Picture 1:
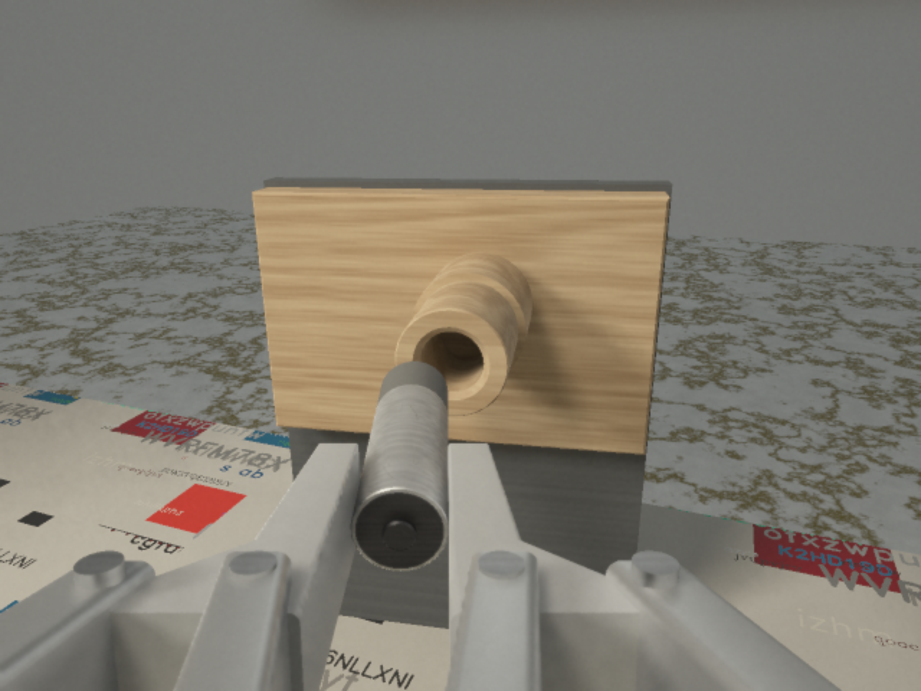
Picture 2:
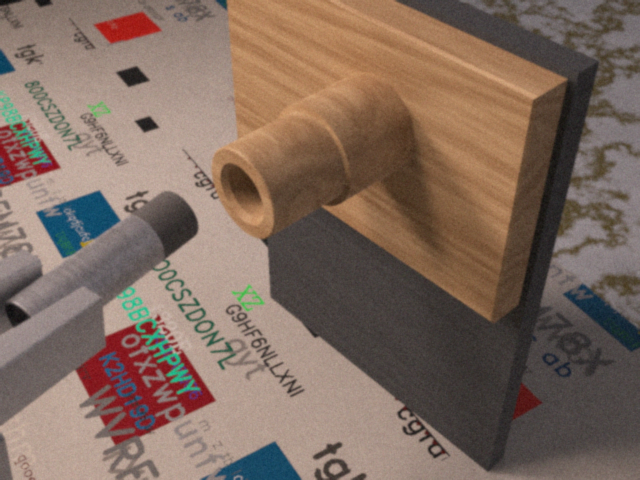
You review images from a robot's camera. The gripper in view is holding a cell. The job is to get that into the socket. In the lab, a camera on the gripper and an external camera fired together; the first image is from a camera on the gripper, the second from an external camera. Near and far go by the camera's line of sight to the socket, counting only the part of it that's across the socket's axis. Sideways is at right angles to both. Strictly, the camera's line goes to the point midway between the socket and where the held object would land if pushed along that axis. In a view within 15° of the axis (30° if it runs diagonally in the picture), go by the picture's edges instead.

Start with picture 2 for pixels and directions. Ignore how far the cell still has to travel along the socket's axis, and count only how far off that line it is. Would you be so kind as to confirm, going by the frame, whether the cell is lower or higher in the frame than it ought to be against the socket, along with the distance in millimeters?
Higher, 3.3 mm

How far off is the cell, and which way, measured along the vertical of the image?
3.3 mm toward the top

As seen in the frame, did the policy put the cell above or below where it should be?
Above

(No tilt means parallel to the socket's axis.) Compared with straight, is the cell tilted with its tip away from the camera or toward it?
It's tilted with its tip away from the camera.

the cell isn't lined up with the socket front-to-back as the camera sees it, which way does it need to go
forward, toward the camera

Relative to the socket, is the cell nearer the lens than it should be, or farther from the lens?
Farther

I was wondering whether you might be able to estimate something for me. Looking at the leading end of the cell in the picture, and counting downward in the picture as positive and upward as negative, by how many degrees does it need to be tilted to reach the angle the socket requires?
+7°

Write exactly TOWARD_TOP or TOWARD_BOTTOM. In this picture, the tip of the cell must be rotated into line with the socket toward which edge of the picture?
TOWARD_BOTTOM

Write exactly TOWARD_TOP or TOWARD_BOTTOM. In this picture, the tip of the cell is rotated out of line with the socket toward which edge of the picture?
TOWARD_TOP
